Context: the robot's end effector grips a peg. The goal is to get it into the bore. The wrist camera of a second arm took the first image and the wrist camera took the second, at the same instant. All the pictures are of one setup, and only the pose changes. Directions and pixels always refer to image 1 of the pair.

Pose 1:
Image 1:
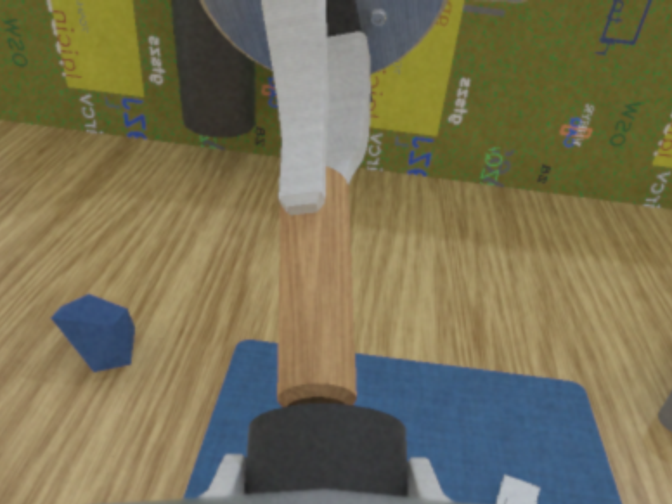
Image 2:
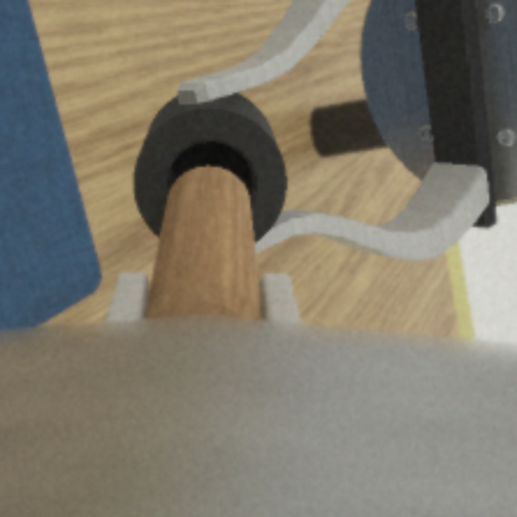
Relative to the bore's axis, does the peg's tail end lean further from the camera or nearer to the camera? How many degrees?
1.2° further
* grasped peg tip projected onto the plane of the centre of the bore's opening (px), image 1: [316, 432]

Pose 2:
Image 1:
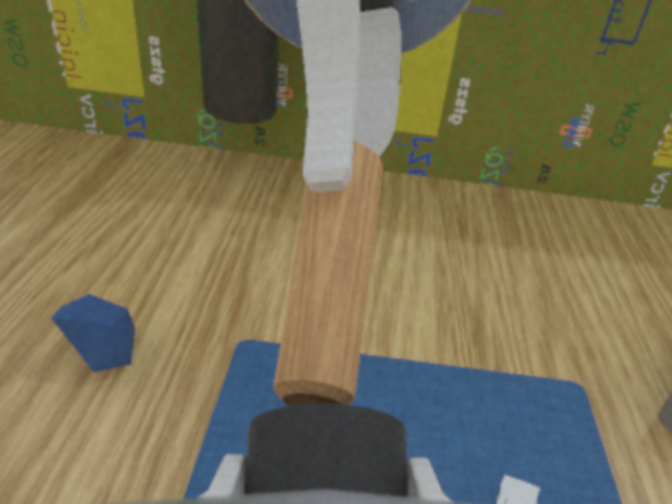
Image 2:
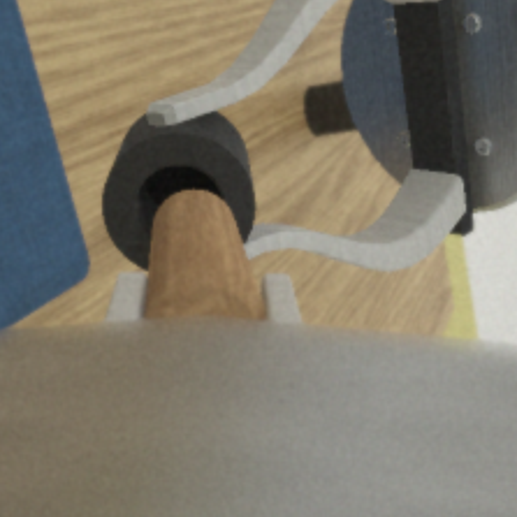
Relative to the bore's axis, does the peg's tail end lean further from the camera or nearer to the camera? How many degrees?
4.3° nearer
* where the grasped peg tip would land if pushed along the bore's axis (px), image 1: [312, 427]

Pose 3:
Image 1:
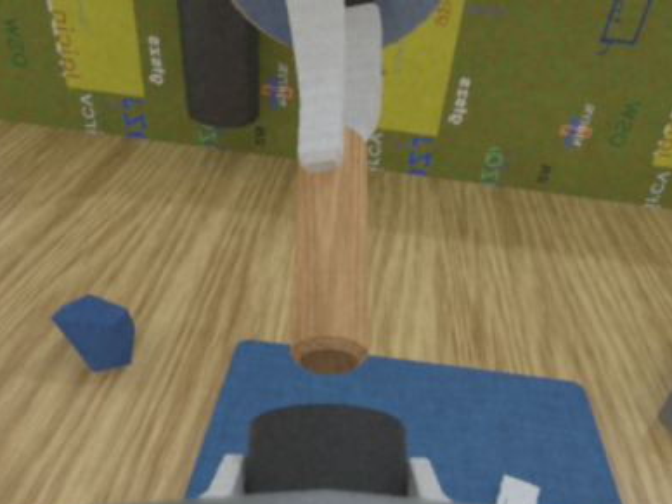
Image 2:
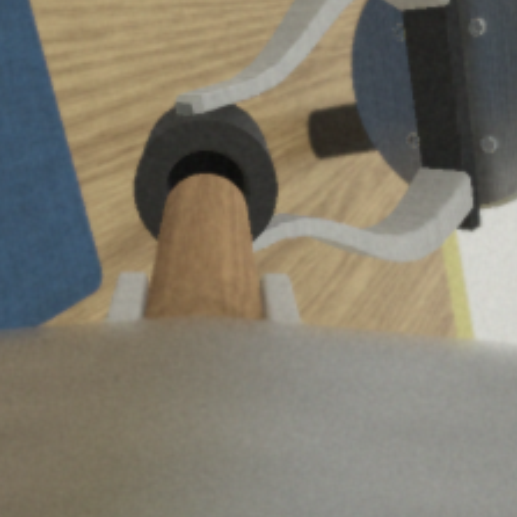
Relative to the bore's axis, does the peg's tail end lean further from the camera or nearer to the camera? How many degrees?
0.0°
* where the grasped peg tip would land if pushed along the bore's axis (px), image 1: [327, 431]
